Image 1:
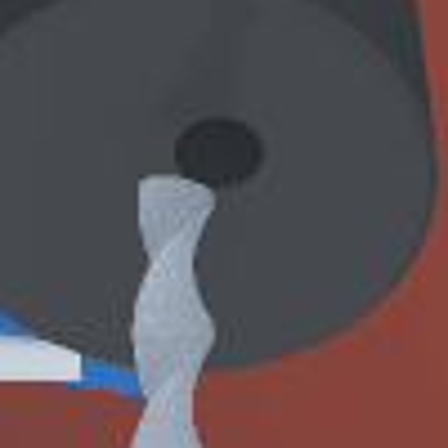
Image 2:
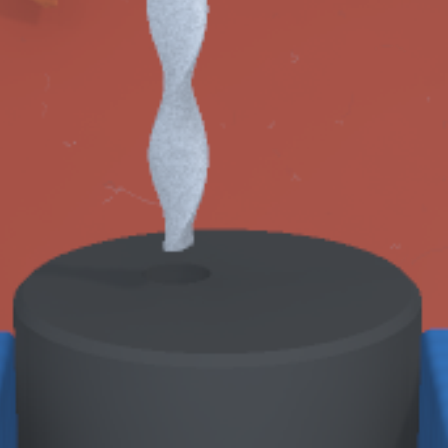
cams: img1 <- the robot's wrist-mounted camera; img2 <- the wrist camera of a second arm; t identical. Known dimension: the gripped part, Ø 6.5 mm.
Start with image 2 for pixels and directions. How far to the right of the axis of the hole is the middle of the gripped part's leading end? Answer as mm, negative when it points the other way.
0

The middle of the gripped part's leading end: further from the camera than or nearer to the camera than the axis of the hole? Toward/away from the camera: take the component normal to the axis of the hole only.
nearer

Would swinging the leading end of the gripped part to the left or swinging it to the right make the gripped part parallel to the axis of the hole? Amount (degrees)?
0.0°
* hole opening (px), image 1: (219, 153)
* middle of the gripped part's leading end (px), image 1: (176, 191)
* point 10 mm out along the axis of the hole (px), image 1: (219, 227)
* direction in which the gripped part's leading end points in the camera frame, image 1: [0.01, -0.62, 0.79]
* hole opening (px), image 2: (176, 273)
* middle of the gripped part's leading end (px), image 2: (178, 243)
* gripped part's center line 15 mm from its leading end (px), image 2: (177, 108)
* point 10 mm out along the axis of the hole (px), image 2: (175, 187)
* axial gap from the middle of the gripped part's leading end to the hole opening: 5 mm
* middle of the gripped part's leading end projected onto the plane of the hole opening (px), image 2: (179, 283)
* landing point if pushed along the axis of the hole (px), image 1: (177, 157)

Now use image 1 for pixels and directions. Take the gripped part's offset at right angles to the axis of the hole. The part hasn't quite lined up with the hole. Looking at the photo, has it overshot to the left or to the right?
It has overshot to the left.
